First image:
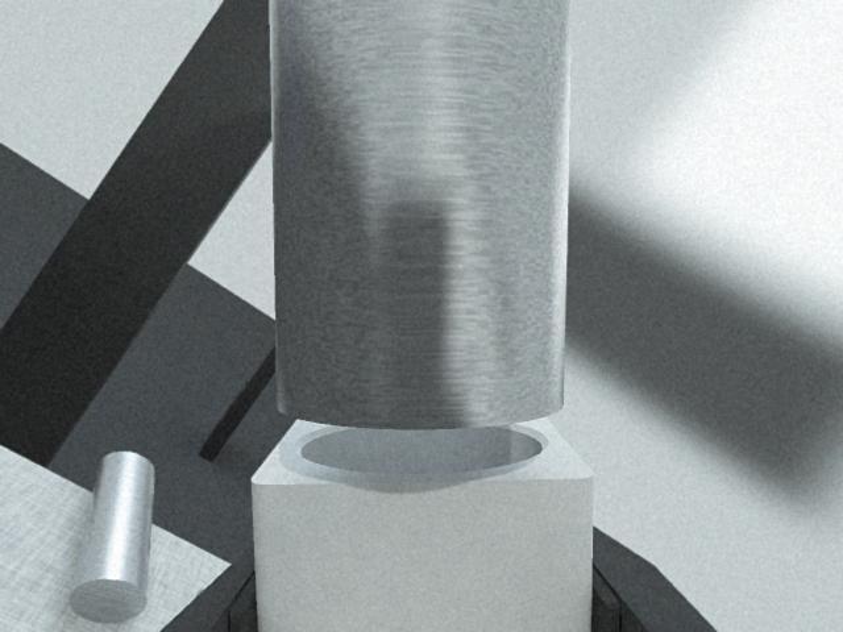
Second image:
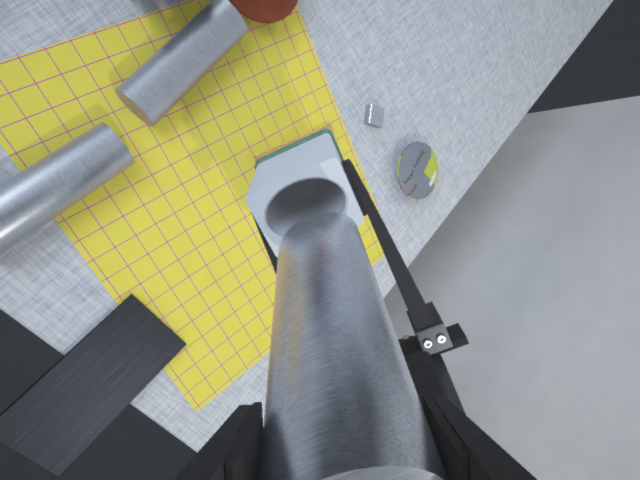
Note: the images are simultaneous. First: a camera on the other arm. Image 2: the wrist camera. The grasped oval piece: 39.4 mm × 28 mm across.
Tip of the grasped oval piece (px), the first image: (421,401)
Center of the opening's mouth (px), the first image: (421,440)
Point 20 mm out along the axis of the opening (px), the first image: (419,320)
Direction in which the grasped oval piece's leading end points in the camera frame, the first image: [0.00, 1.00, 0.07]
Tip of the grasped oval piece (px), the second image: (318,243)
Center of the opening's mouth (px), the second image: (305,210)
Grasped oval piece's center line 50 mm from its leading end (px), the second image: (325,301)
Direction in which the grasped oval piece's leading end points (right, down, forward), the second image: [-0.05, -0.40, 0.91]
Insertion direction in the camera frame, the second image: [-0.04, -0.42, 0.91]
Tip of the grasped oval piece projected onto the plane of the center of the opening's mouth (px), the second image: (317,234)
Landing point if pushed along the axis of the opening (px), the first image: (422,470)
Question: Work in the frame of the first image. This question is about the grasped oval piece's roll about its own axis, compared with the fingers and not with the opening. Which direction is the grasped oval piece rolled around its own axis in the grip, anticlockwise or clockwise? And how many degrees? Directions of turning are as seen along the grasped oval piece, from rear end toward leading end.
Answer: Anticlockwise, 24°
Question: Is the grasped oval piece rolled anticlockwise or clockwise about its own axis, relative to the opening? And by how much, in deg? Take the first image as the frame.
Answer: Anticlockwise, 3°
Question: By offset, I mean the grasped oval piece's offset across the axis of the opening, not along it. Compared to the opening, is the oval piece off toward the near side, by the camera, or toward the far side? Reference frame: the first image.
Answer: Toward the near side, 14 mm.
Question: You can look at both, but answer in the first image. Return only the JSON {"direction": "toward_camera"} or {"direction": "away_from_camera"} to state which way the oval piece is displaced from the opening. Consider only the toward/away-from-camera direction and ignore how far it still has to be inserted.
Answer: {"direction": "toward_camera"}
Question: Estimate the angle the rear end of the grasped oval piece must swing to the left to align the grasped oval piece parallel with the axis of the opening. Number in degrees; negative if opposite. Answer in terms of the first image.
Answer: 1
